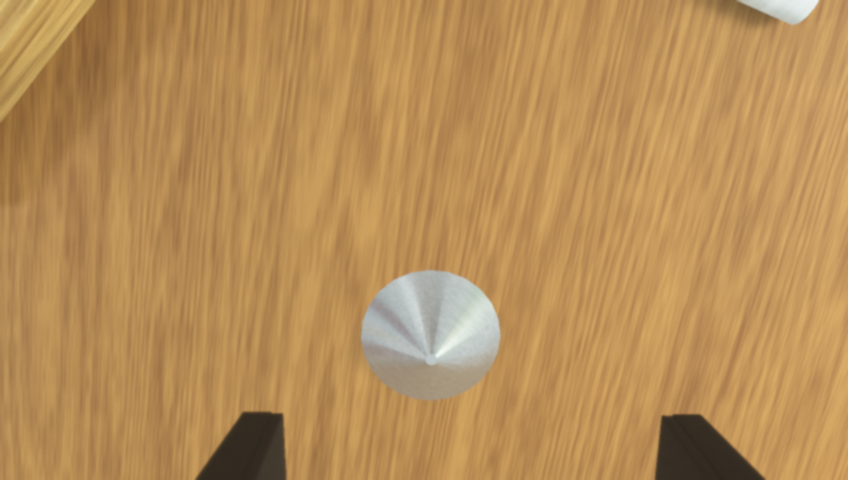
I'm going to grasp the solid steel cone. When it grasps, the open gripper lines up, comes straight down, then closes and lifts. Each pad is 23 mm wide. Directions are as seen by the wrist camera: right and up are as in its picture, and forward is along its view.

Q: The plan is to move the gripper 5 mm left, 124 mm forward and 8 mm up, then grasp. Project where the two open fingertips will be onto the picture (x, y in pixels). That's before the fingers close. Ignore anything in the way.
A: (344, 332) and (526, 334)

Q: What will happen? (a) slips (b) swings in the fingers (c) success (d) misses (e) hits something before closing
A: a

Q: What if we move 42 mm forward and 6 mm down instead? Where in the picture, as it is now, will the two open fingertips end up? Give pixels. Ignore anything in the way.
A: (320, 430) and (593, 432)
